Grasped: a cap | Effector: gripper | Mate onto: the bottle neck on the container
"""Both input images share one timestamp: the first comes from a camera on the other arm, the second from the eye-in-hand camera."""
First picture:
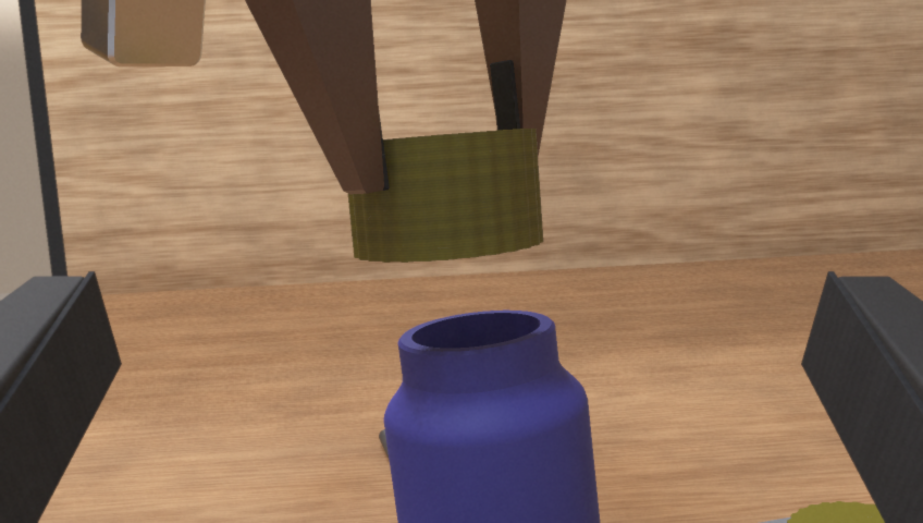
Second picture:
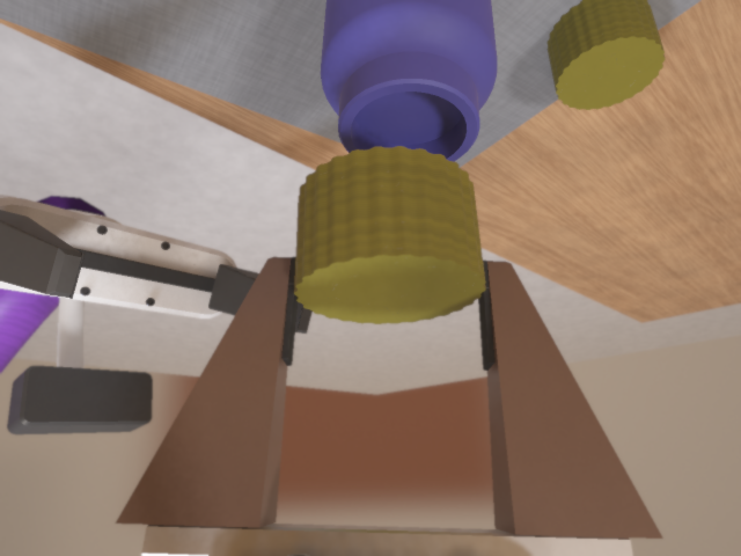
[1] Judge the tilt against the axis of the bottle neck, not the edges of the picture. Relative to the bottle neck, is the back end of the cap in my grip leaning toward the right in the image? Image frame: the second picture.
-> Yes
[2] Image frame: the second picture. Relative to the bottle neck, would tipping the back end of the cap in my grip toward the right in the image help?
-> No
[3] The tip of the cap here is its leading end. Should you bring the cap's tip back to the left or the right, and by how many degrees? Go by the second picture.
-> The right, 3°
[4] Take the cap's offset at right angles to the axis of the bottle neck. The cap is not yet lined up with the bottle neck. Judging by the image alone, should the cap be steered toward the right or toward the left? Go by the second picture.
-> Toward the right
